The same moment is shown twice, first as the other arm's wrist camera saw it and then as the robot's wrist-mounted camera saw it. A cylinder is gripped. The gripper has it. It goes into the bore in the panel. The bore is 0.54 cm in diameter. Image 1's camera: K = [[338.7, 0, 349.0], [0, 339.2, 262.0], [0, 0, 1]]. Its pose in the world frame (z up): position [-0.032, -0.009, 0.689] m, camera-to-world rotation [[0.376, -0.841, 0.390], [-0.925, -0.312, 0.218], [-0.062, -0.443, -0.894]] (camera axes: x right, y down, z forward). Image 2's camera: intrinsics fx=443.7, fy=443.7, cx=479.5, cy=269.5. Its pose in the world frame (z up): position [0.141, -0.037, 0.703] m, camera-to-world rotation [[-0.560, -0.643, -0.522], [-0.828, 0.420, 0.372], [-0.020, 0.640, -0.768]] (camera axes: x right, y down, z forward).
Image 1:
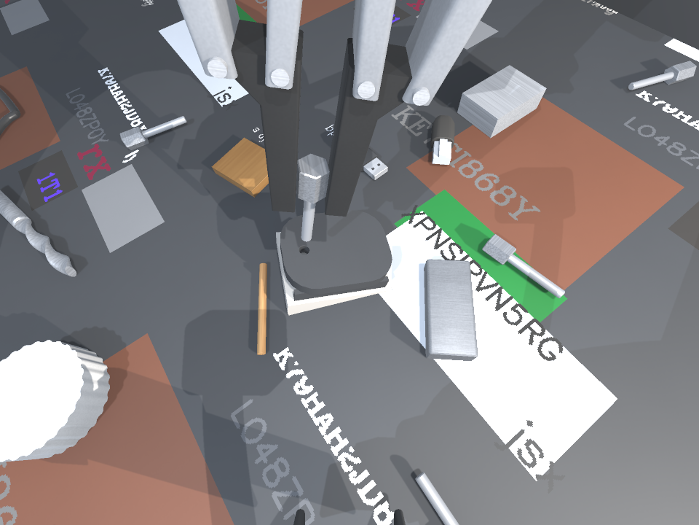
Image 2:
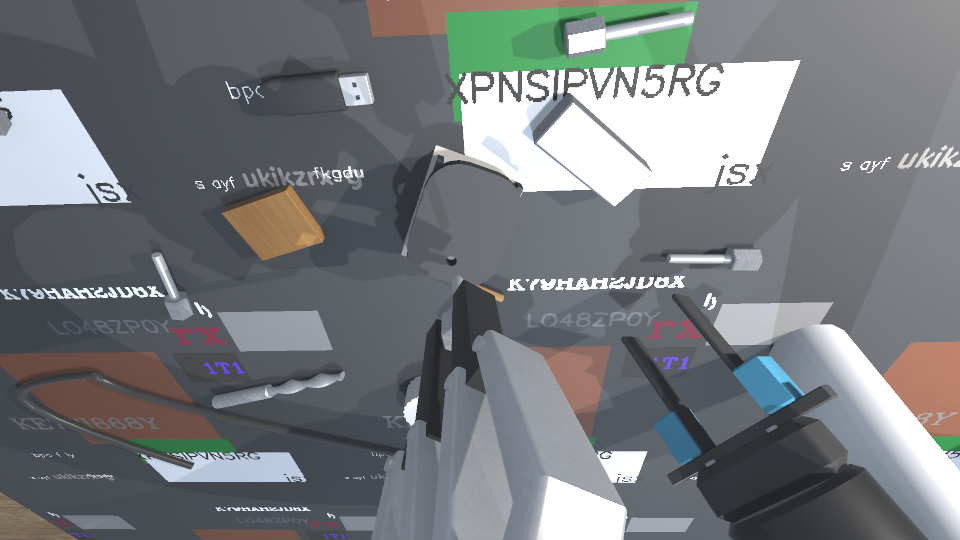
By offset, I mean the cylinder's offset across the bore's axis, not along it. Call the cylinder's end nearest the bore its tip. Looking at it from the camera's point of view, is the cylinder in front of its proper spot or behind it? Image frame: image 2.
behind
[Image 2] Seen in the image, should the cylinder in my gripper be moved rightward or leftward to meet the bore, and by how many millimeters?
Leftward, 2.9 mm
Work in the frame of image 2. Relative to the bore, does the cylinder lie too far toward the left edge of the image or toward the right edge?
It lies too far toward the right edge.
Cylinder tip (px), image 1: (306, 237)
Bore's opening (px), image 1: (304, 249)
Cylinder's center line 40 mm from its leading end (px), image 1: (312, 180)
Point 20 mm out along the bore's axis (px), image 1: (306, 228)
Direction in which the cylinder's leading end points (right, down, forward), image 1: [-0.16, 0.50, 0.85]
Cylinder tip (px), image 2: (457, 280)
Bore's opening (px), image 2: (451, 261)
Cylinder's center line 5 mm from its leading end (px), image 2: (457, 285)
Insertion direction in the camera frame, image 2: [-0.06, -0.46, 0.89]
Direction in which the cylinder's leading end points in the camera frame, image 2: [-0.05, -0.45, 0.89]
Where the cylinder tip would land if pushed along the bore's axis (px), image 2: (457, 263)
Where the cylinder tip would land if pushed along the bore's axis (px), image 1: (304, 255)
